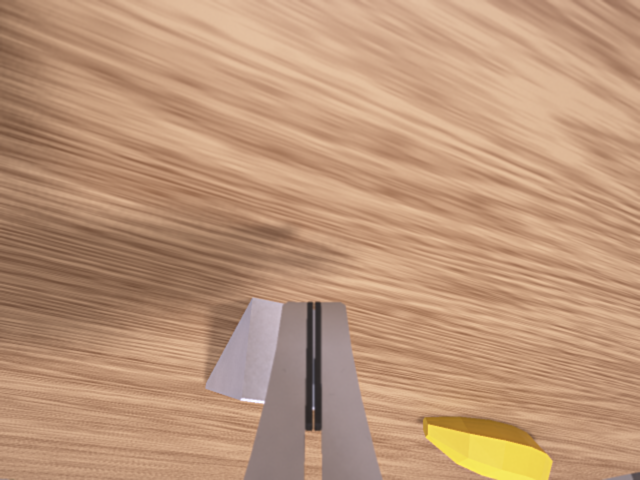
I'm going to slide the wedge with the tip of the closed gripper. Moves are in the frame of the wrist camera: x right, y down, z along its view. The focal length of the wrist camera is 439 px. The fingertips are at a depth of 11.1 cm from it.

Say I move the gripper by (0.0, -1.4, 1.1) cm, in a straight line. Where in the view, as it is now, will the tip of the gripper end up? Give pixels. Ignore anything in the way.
(314, 250)

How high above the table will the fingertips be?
1.2 cm

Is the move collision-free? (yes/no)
yes
